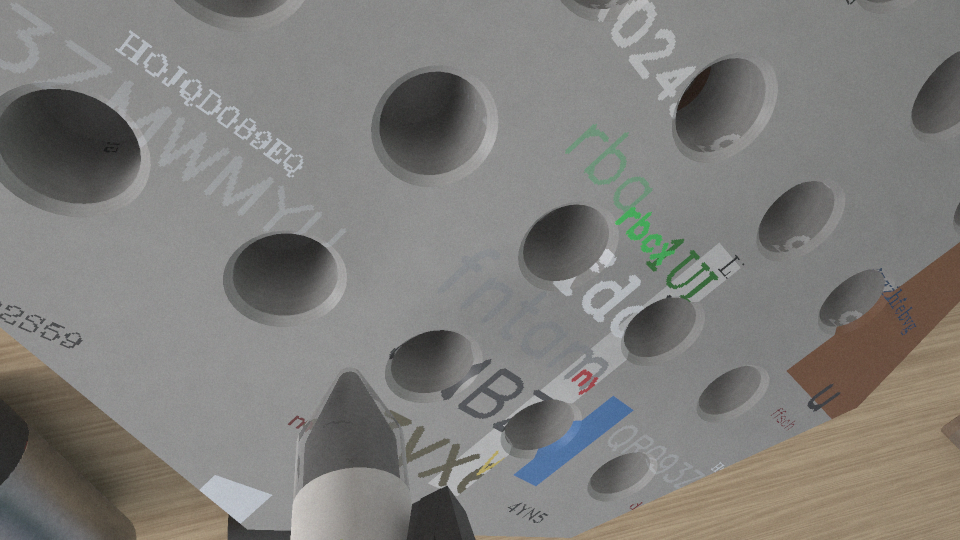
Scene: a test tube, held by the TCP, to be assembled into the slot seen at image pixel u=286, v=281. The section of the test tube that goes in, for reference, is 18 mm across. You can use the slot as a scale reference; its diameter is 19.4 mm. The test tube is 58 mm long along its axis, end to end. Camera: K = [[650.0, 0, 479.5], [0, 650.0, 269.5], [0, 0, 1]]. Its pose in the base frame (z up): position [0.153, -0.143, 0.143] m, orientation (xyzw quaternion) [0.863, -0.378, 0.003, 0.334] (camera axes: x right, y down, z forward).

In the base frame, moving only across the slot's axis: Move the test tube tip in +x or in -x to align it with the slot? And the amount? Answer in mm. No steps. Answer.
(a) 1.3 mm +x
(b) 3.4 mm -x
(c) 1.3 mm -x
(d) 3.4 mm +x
d
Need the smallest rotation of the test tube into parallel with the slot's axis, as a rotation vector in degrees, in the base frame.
[4, 3, 0]
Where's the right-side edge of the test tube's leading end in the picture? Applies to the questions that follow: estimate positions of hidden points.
(361, 375)
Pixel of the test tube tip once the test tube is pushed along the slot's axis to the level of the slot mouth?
(342, 330)
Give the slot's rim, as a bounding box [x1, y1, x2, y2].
[232, 238, 338, 320]
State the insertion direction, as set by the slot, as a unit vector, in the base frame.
[0.00, 0.00, -1.00]
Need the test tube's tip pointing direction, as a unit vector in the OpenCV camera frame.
[-0.18, -0.58, 0.80]
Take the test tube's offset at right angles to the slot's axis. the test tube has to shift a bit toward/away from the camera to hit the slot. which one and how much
toward, 14.0 mm
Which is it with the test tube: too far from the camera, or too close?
Too far from the camera, 14.0 mm.
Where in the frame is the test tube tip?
(349, 376)
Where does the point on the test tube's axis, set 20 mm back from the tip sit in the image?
(351, 461)
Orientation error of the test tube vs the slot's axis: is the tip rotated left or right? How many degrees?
5° right
